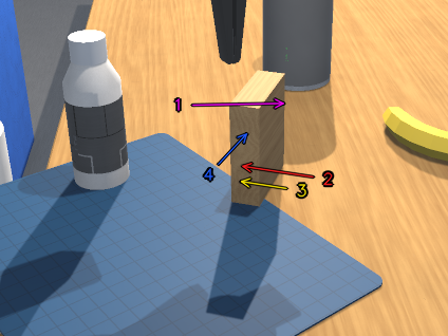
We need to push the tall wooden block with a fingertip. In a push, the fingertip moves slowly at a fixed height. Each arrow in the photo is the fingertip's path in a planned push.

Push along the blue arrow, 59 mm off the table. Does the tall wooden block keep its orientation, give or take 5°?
Yes
